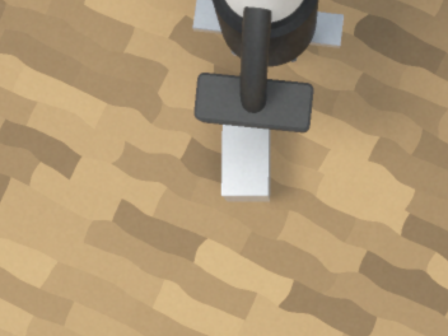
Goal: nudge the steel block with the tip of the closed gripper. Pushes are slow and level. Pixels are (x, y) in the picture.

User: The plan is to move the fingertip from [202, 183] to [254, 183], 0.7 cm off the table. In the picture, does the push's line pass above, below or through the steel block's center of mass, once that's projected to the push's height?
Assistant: Below it

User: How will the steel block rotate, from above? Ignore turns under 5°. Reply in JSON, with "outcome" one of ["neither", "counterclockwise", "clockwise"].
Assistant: {"outcome": "counterclockwise"}
